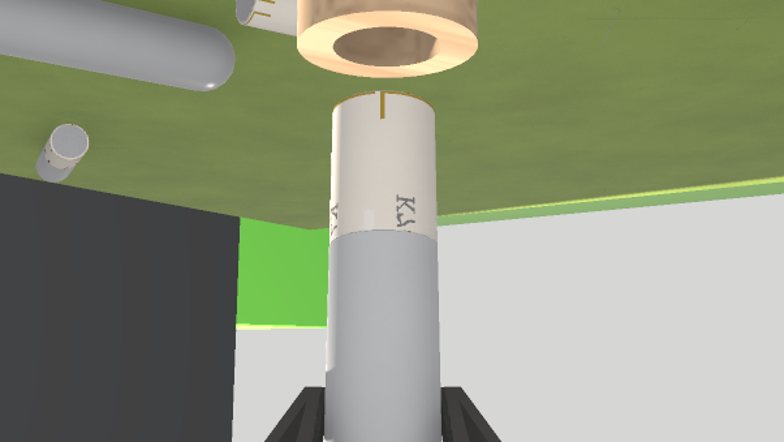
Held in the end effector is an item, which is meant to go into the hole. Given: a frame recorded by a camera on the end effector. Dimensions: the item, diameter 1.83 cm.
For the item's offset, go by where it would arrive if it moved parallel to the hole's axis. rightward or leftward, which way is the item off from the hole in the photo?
leftward
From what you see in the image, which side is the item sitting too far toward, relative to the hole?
The left
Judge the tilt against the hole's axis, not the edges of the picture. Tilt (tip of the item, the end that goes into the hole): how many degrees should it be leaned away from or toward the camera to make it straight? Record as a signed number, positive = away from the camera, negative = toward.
-9°
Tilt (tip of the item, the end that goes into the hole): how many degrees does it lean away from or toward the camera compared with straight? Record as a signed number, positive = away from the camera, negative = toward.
9°
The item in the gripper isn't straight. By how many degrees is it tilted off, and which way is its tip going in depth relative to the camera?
9°, tip away from the camera
